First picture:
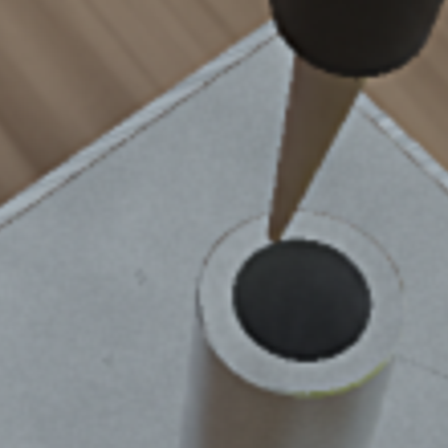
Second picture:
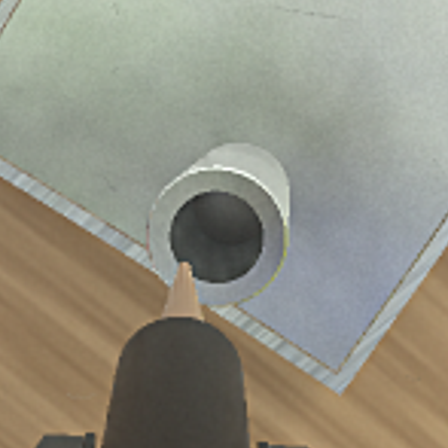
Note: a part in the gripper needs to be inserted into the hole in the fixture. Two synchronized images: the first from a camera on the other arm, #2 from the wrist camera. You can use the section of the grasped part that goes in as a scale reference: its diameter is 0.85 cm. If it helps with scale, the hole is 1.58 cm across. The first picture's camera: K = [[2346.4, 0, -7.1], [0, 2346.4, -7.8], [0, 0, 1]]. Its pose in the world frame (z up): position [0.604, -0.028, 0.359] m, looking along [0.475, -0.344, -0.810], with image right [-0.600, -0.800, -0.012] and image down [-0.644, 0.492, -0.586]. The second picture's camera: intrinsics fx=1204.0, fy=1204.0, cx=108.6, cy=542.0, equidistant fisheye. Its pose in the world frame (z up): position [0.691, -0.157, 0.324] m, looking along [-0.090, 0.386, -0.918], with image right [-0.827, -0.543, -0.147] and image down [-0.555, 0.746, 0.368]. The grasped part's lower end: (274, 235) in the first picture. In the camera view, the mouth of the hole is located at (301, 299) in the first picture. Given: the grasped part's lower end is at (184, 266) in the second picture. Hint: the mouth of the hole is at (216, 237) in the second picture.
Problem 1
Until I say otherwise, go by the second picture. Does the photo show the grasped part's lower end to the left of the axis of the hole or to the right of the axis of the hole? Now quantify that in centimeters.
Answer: 0.39 cm left
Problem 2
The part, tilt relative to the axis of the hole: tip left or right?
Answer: Left
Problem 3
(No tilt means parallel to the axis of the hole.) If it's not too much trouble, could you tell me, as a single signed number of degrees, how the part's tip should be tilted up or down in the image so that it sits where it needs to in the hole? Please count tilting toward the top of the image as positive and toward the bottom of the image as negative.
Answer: -6°
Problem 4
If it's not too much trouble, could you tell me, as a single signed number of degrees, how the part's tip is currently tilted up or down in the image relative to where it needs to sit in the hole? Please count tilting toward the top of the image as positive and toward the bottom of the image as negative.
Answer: +6°
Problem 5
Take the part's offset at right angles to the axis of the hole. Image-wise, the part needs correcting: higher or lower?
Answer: Higher
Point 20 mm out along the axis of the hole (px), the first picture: (319, 208)
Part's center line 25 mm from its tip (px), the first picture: (308, 134)
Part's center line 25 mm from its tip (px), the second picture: (182, 312)
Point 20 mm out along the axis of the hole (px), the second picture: (208, 253)
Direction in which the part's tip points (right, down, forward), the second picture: [0.07, -0.46, 0.89]
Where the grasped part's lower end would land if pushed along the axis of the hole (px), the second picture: (193, 252)
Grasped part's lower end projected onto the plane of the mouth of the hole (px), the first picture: (261, 308)
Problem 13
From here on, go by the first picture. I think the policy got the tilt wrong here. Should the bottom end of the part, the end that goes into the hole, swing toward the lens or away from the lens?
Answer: toward
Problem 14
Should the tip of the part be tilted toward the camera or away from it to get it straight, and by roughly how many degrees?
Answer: Toward the camera, 6°
